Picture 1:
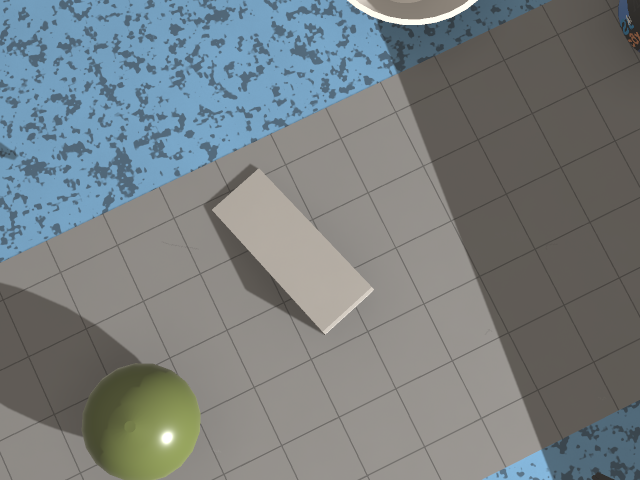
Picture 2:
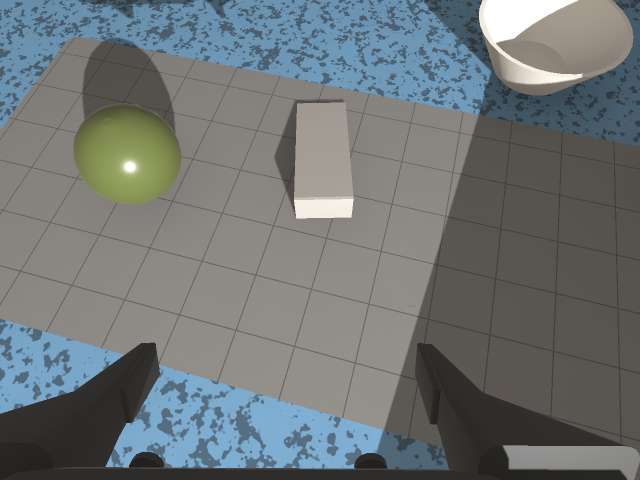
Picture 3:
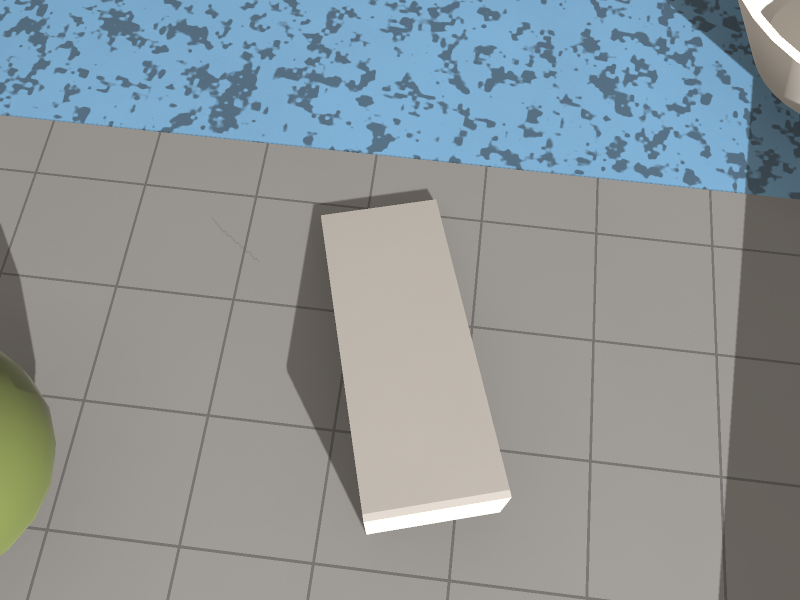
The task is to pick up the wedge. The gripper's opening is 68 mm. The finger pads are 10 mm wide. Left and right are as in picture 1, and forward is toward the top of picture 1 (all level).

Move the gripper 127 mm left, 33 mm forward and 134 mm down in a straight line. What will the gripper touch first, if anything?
Nothing
